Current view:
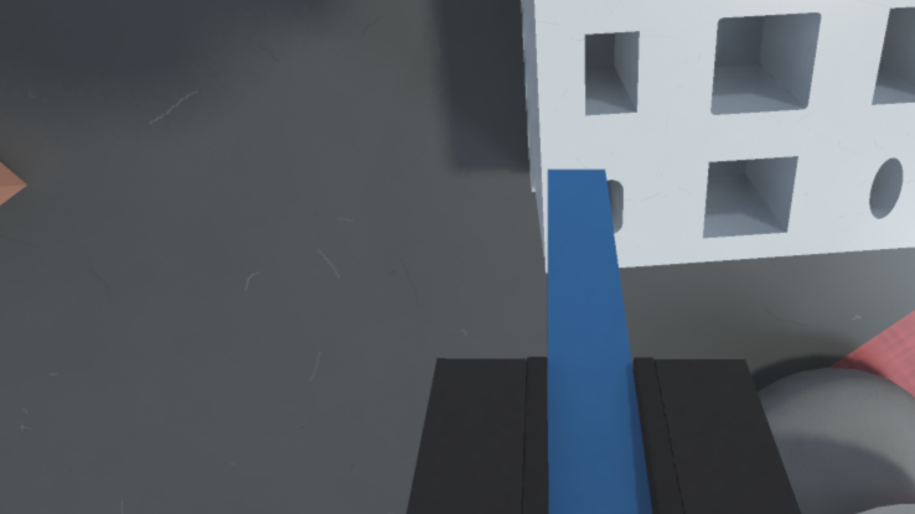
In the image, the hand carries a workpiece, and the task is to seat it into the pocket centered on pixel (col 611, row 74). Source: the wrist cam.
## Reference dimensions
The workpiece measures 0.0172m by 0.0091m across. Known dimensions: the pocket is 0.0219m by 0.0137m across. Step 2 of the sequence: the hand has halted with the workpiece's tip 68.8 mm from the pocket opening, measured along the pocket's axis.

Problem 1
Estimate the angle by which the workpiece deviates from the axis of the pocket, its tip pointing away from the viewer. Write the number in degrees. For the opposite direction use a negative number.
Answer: -3

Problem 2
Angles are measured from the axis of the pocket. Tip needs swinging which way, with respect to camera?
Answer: Away from the camera.

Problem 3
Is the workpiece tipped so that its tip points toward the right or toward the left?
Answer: Its tip points toward the right.

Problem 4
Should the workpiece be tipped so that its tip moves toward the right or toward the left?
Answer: Its tip should move toward the left.

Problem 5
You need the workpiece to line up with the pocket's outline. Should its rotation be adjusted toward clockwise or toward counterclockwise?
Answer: It should be adjusted toward counterclockwise.

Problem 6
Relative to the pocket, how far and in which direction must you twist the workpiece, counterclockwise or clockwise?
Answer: Twist it 2° counterclockwise.

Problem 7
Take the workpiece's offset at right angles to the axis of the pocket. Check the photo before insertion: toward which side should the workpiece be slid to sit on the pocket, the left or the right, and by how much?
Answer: The right, 15.9 mm

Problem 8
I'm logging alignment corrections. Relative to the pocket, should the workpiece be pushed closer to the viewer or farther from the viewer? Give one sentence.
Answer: It should be pushed farther from the viewer.

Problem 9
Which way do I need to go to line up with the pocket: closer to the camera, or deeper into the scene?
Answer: Deeper into the scene.

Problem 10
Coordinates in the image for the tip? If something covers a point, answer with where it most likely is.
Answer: (575, 213)

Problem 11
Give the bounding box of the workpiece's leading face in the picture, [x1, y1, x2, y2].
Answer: [547, 168, 605, 254]

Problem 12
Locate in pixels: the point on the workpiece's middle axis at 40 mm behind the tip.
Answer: (587, 419)

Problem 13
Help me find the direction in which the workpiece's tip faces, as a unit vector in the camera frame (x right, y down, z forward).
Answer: [0.01, -0.52, 0.85]

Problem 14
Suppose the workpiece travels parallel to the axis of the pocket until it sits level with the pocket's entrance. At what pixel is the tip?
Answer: (544, 72)
